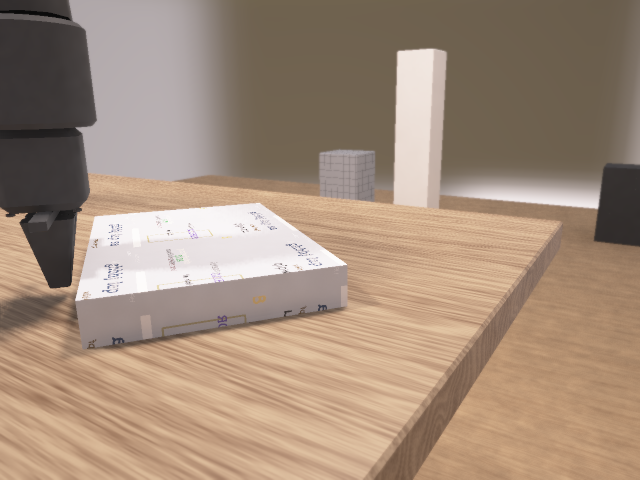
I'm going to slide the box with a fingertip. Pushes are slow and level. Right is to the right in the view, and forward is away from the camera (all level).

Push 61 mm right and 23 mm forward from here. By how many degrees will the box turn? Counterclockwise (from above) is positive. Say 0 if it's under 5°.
8
